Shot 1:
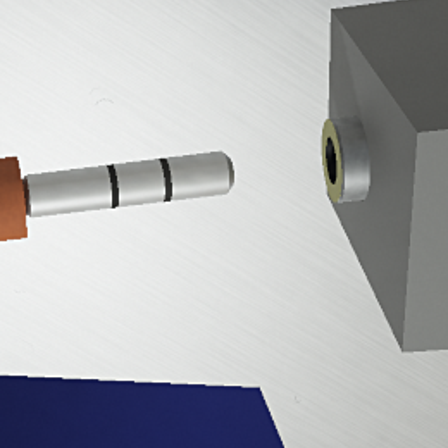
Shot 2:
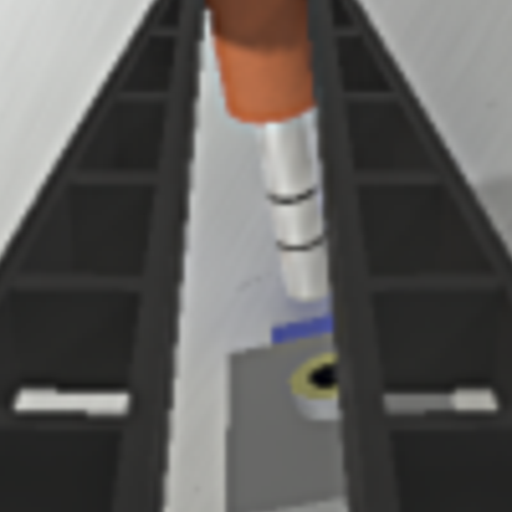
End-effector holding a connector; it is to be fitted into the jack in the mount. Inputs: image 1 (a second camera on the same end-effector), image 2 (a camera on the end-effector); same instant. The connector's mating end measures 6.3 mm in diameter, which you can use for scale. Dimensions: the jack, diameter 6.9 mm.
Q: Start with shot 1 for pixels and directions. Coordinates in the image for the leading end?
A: [229, 171]
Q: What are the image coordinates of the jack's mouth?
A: [331, 160]
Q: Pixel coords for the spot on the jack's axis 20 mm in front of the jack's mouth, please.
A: [185, 175]
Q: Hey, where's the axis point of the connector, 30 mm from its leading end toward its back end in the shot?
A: [21, 197]
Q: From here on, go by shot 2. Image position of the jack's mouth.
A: [332, 375]
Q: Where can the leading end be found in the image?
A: [311, 291]
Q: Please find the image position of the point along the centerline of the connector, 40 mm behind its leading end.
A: [260, 27]
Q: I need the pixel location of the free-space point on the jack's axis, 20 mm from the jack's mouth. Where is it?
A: [301, 252]
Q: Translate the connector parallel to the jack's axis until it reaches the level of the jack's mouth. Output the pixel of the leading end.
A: [331, 375]
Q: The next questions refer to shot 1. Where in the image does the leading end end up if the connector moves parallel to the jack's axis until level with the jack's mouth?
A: [331, 161]
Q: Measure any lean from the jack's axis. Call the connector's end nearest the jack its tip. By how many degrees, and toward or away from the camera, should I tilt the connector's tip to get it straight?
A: 8 degrees, toward the camera.
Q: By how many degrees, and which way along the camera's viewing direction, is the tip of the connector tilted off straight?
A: 8° away from the camera
